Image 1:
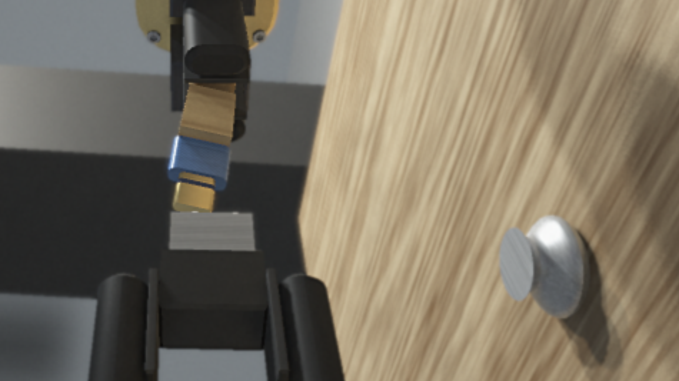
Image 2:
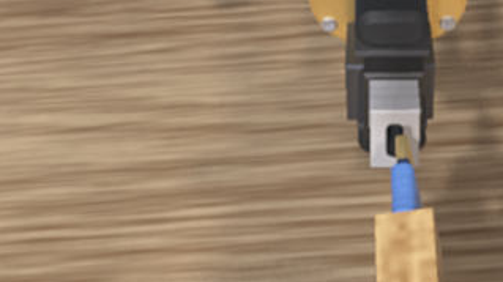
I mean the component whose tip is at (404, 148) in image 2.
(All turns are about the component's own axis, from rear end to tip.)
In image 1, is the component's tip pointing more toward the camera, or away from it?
toward
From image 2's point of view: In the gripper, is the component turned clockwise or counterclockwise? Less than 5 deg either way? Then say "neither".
counterclockwise
